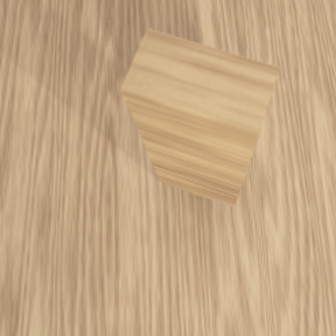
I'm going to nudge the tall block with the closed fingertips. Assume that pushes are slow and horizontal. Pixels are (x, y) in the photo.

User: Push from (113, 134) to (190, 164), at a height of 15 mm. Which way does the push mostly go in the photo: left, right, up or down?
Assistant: right

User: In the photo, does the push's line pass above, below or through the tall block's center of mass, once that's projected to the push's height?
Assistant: Through it

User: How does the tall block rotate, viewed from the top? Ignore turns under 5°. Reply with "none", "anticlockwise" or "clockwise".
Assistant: none
